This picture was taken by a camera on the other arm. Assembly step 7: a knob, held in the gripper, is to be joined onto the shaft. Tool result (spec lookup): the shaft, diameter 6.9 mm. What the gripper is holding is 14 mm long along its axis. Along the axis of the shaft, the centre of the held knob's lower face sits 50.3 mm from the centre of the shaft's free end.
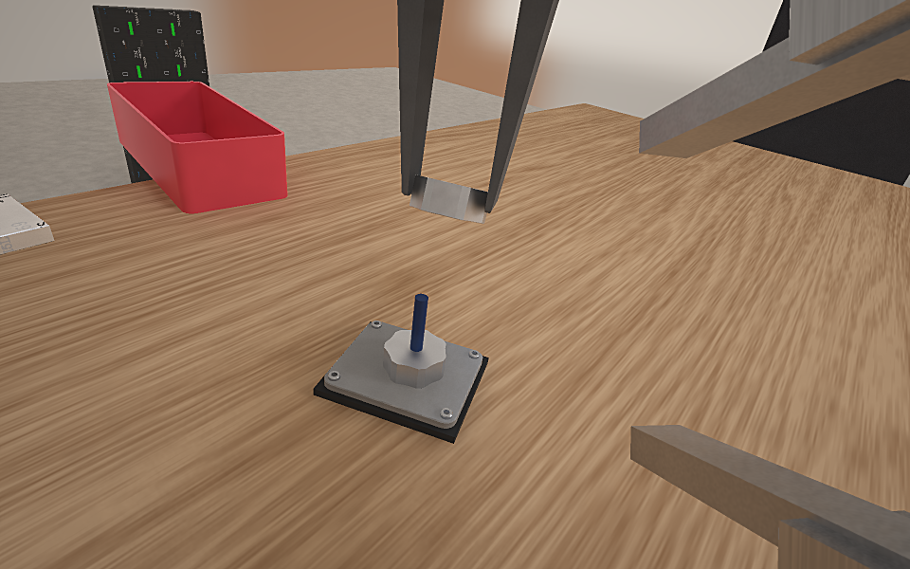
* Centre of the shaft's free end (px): (421, 297)
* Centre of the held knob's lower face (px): (447, 214)
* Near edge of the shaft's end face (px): (421, 301)
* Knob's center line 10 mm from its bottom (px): (452, 192)
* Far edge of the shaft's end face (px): (422, 293)
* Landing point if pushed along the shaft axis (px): (435, 307)
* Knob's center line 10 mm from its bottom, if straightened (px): (449, 193)
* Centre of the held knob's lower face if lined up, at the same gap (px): (431, 205)
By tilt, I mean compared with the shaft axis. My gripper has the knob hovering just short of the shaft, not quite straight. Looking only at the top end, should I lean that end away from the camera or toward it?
Toward the camera.
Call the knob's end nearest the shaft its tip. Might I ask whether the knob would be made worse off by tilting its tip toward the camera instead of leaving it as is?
Yes
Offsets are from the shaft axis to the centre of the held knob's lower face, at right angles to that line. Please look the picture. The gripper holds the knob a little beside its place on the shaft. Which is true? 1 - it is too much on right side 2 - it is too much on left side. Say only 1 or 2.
1
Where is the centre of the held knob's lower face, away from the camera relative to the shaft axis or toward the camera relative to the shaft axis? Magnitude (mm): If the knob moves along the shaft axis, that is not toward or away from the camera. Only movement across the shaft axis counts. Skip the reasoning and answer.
Toward, 8 mm
